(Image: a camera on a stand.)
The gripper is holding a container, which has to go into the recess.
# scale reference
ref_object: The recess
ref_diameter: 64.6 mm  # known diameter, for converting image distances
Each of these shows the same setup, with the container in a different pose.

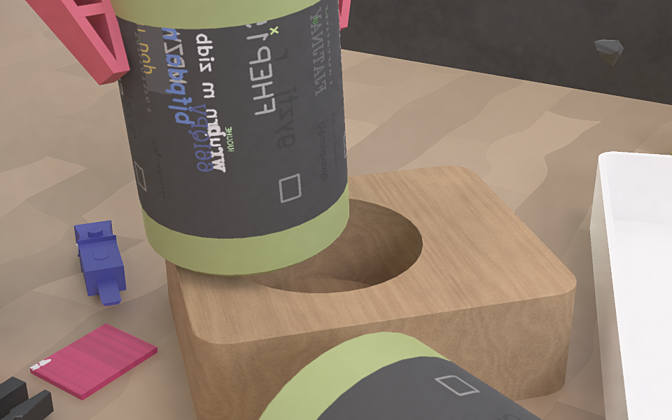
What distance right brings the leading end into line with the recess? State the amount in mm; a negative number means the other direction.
22.4

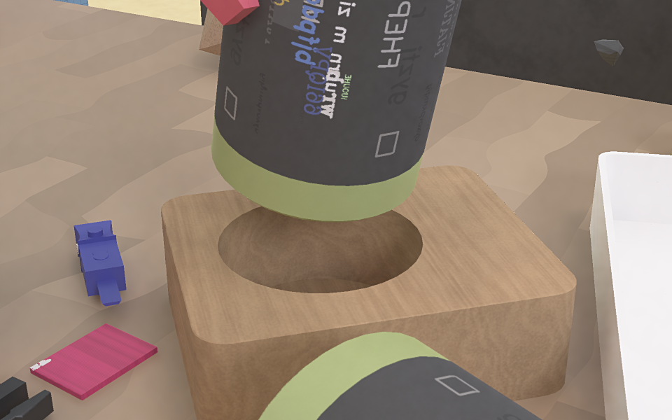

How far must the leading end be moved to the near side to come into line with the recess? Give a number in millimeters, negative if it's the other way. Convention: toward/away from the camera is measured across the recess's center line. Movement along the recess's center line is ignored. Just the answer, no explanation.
3.0

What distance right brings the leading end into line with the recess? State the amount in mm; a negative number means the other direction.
1.6

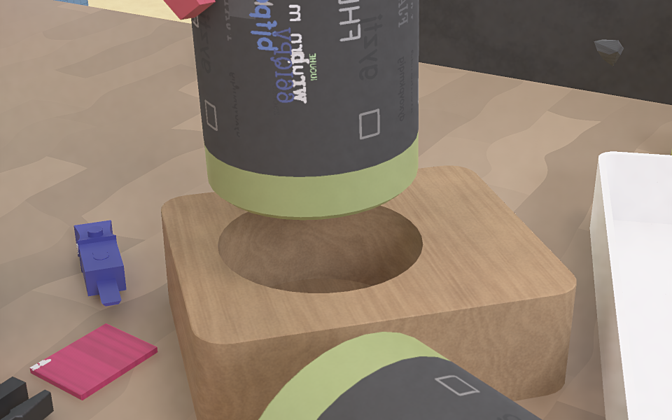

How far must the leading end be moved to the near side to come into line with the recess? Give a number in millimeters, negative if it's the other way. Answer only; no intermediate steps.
-1.6

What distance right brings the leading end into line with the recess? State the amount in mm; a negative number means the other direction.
2.0

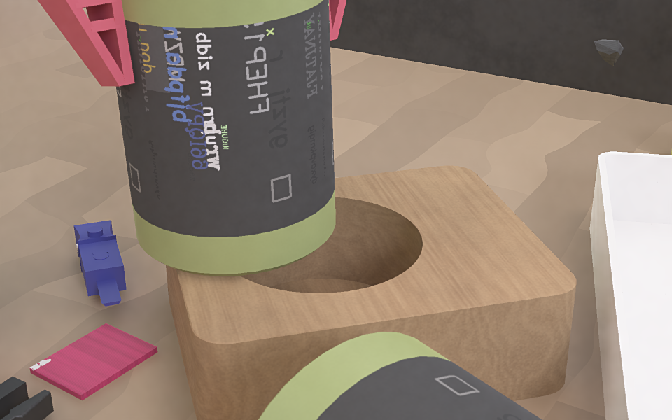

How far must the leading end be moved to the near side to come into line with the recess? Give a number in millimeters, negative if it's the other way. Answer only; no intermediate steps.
8.2

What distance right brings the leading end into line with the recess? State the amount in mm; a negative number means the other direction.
26.3

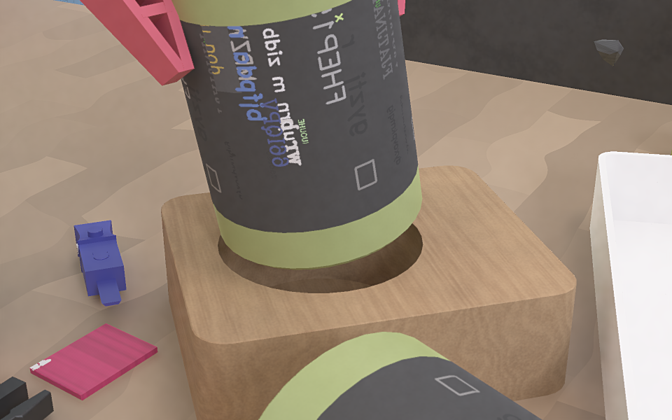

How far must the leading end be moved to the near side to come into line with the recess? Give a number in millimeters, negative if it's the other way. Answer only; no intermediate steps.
0.2

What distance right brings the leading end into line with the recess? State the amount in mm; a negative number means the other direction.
-0.3

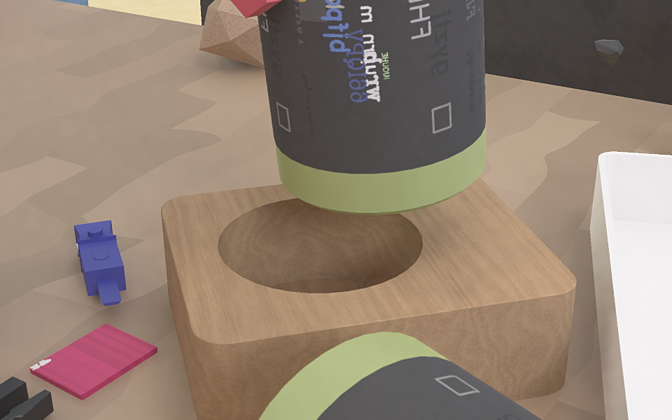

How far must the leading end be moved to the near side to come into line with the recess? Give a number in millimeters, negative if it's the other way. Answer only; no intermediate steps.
3.3

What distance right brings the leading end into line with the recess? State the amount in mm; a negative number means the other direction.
-19.2
